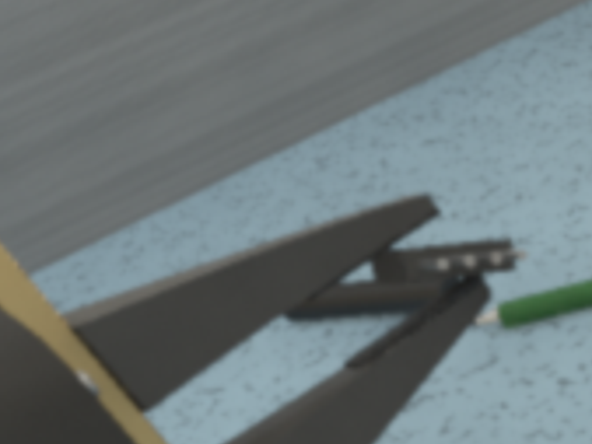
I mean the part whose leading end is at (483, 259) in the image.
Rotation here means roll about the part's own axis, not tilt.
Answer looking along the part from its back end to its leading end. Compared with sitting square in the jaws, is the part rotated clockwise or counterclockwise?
Counterclockwise
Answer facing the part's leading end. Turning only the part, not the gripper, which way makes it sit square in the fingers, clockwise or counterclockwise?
Counterclockwise
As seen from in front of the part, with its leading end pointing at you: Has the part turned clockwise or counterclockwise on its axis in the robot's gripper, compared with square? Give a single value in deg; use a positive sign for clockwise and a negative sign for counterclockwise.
26
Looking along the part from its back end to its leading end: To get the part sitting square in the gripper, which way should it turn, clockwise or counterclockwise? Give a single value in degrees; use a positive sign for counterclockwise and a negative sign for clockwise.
-26
